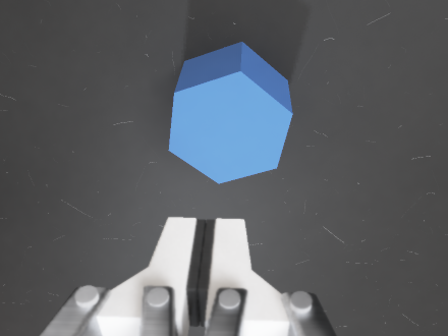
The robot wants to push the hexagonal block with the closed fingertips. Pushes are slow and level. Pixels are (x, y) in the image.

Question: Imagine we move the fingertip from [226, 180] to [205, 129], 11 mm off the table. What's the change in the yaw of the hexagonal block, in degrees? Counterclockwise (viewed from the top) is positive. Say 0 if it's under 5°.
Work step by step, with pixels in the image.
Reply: In the image, it goes mostly up.
The center of mass is at [230, 114]. Projected to the push's height, it's at [230, 105].
The push's line passes left of the center of mass.
Pushing up, left of the center of mass, turns it clockwise.
Answer: -20
